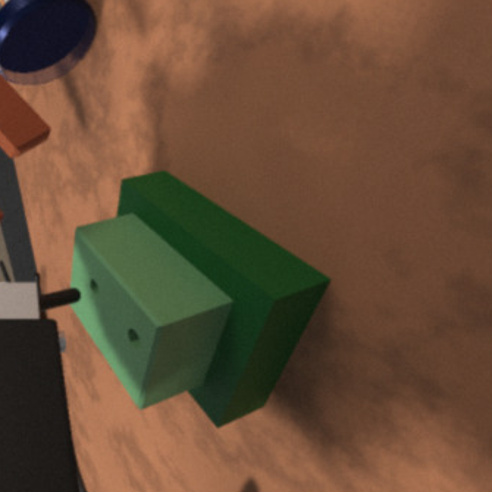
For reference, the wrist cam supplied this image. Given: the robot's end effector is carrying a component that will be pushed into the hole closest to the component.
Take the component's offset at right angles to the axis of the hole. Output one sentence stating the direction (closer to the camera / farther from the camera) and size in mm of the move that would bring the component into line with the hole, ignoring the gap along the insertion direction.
Move it 1.9 mm farther from the camera.
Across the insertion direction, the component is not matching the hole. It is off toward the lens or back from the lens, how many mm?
Toward the lens, 1.9 mm.
